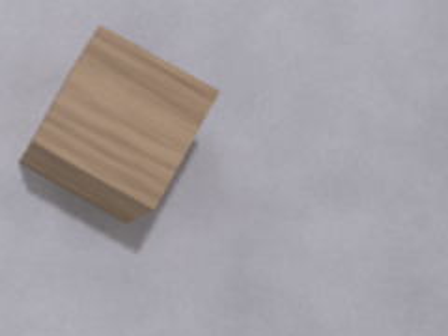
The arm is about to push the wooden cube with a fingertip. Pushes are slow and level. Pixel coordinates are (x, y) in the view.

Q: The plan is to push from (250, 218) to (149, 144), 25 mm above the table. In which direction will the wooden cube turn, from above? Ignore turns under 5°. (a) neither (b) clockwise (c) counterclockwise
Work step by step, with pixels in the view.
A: In the view, it goes mostly left.
The center of mass is at (113, 128). Projected to the push's height, it's at (119, 123).
The push's line passes through the center of mass.
Pushing left, through the center of mass, slides it with almost no turn.
Answer: a
